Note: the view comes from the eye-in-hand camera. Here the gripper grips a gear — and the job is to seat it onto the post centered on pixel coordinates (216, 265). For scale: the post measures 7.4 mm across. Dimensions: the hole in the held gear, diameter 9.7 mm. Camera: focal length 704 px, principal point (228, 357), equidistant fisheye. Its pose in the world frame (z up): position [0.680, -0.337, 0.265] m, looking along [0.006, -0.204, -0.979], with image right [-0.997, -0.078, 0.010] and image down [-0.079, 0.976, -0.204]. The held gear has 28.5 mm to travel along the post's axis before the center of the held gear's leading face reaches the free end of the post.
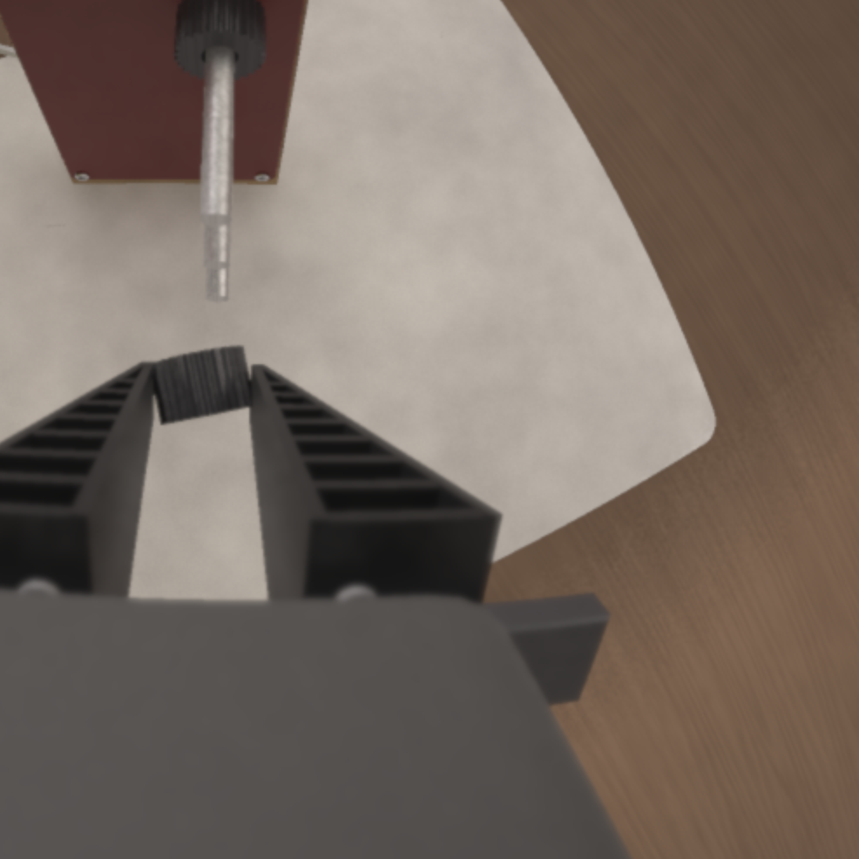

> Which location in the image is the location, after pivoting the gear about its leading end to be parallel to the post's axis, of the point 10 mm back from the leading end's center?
(195, 396)

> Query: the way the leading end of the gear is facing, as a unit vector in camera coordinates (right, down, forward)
[-0.20, -0.98, 0.08]

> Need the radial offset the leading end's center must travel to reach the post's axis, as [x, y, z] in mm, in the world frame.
[-4.4, -0.3, -14.2]

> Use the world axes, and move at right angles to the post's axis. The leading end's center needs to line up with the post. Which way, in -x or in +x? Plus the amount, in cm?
-x, 0.44 cm

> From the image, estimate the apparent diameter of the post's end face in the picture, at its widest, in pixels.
27 px

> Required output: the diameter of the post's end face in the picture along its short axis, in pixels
9 px

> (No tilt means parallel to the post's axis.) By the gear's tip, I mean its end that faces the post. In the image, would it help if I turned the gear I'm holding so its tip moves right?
Yes

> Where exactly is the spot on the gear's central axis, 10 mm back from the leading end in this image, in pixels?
(204, 395)

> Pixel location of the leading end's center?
(196, 355)

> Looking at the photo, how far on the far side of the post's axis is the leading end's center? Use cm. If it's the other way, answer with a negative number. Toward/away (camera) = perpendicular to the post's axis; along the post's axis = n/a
-1.41

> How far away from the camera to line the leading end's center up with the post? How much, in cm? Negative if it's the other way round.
1.41

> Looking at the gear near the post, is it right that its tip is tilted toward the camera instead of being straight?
Yes

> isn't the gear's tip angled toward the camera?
yes

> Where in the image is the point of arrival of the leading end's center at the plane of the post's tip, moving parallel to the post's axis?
(199, 246)

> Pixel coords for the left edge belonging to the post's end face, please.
(203, 265)

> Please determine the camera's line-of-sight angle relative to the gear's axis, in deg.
85 degrees

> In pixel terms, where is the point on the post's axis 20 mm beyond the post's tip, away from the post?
(215, 336)

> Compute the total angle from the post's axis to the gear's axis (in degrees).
14 degrees
